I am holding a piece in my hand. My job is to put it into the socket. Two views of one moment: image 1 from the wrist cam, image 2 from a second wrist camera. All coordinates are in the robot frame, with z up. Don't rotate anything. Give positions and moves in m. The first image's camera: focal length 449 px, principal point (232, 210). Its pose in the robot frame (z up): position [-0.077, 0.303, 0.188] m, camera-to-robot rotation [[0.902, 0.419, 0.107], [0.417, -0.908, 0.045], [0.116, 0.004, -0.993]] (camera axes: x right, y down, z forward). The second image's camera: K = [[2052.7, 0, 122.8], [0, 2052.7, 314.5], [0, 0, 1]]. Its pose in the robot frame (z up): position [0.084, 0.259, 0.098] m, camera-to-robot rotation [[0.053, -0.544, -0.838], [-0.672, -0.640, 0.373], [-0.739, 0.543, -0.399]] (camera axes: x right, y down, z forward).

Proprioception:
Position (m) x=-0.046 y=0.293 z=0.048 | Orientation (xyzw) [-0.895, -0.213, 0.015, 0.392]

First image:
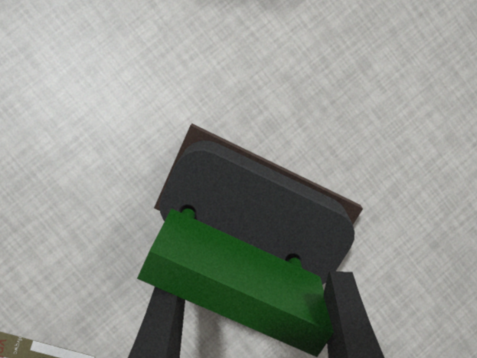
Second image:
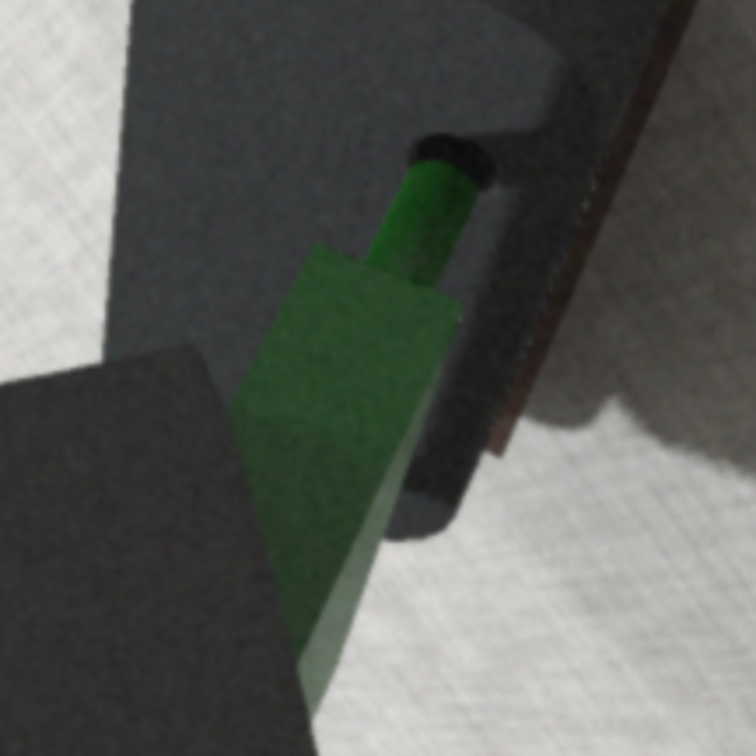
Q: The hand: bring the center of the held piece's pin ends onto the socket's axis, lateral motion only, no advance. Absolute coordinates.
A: x=-0.046 y=0.293 z=0.048
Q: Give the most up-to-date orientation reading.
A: [-0.895, -0.213, 0.015, 0.392]
